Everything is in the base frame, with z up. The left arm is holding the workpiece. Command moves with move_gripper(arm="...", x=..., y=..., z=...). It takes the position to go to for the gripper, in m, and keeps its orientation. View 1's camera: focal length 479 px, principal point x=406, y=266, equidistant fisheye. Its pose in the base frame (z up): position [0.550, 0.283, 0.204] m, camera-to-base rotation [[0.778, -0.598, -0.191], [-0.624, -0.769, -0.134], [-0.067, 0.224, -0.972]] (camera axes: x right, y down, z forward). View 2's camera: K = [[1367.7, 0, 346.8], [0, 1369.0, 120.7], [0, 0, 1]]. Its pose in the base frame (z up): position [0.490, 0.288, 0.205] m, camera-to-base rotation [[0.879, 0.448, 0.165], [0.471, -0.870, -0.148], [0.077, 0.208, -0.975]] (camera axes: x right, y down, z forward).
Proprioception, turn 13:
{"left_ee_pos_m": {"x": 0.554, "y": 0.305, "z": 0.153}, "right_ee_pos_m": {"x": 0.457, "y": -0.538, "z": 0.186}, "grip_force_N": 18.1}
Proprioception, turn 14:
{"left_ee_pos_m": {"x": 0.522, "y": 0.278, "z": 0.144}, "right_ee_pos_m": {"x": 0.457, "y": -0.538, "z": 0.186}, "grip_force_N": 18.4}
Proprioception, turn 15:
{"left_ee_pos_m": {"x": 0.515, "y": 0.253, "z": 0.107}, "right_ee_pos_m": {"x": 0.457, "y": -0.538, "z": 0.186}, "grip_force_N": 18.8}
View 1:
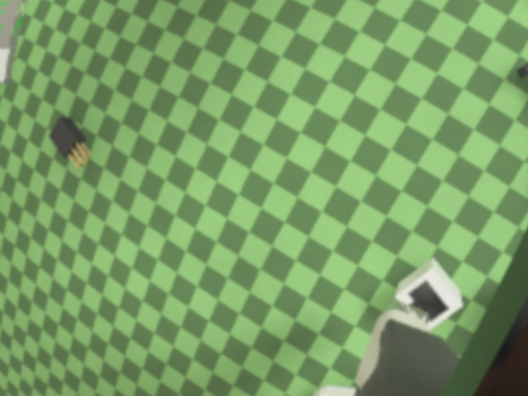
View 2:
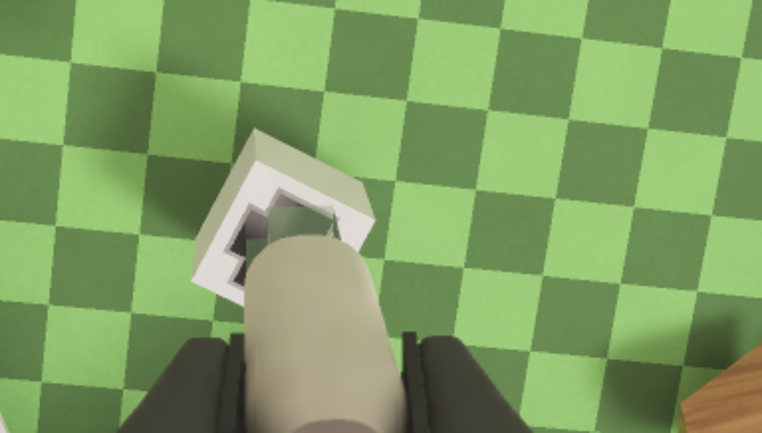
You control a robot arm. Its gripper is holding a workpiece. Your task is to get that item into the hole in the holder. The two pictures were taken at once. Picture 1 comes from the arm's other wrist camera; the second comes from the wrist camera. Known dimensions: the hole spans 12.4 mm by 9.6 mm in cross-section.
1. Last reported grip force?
18.8 N
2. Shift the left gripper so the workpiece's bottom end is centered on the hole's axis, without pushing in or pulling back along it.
move_gripper(arm="left", x=0.517, y=0.246, z=0.107)
